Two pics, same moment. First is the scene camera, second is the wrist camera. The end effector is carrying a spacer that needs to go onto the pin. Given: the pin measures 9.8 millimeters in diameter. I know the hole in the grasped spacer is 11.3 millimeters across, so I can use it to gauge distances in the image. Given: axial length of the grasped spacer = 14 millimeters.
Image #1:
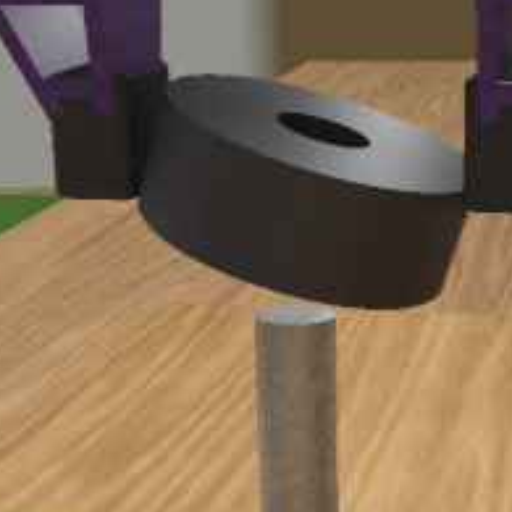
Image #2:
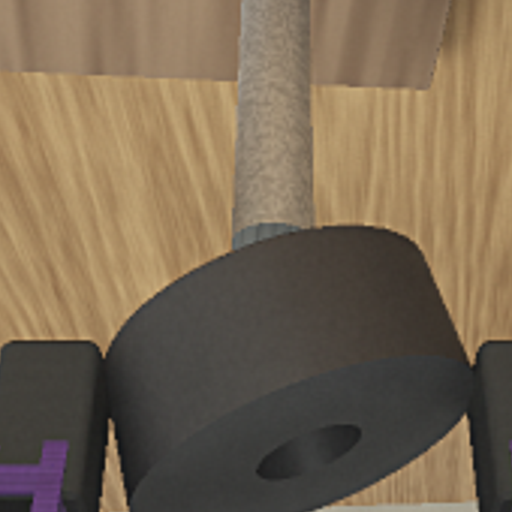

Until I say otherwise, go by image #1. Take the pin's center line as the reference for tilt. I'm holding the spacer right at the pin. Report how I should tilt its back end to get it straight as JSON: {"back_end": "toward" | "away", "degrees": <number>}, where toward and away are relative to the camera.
{"back_end": "away", "degrees": 7}
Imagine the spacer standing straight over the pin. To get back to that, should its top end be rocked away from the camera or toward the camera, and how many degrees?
Away from the camera, 7 degrees.
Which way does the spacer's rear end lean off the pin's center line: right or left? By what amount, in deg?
17° right
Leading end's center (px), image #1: (290, 243)
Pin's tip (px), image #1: (295, 314)
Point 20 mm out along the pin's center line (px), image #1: (292, 145)
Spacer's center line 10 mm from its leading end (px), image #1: (314, 162)
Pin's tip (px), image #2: (273, 244)
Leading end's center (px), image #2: (269, 320)
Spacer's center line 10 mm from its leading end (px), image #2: (297, 413)
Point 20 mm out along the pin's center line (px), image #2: (270, 428)
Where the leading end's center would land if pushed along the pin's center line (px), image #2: (270, 246)
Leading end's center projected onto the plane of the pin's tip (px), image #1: (292, 315)
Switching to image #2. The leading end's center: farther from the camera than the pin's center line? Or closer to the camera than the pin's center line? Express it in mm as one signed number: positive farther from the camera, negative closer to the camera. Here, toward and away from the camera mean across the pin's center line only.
0.5
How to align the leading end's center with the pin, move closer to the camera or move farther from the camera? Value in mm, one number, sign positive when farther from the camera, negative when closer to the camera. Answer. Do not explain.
-0.5
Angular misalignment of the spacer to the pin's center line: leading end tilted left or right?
Left
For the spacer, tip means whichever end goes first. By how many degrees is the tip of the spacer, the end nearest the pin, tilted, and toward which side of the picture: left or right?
18° to the left
